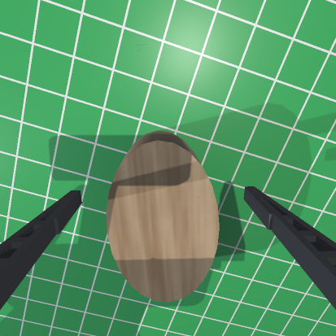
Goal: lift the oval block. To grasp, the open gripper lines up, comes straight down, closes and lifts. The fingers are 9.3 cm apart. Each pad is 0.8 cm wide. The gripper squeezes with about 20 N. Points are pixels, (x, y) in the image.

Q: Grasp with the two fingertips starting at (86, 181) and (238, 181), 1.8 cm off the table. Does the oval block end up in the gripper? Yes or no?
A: Yes
